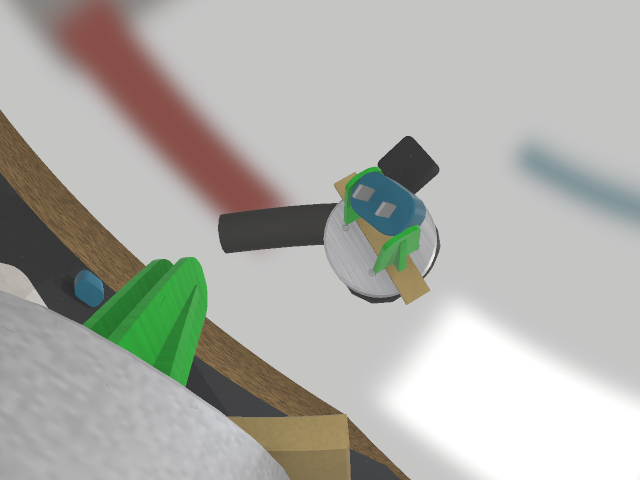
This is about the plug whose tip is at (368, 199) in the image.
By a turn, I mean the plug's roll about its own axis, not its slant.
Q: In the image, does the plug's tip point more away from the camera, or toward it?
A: Toward
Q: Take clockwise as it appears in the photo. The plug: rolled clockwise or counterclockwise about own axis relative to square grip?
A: Counterclockwise
